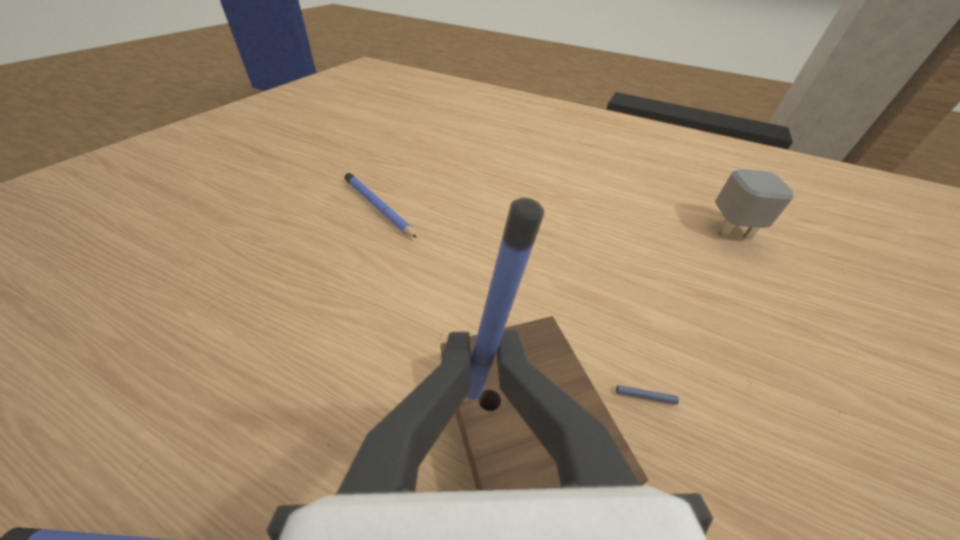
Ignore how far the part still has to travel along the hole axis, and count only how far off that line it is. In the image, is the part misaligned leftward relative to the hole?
Yes

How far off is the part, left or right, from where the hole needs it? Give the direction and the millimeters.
10 mm left

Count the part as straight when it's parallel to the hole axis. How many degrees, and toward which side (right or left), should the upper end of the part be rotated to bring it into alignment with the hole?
6° to the left

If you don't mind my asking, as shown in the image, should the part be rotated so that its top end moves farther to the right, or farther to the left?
Its top end should move 6° farther to the left.

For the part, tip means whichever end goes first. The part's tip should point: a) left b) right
b

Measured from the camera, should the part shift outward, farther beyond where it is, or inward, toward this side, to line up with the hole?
Outward

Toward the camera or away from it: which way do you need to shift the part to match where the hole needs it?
Away

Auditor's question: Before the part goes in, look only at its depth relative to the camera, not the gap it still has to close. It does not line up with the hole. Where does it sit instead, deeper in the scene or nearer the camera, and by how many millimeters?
Nearer the camera, 3 mm
